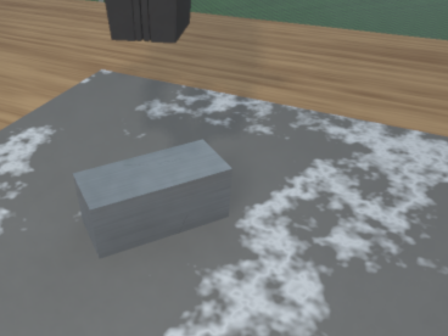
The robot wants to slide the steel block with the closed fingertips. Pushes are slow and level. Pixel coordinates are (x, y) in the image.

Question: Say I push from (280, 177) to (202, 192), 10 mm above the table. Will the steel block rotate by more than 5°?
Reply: No.
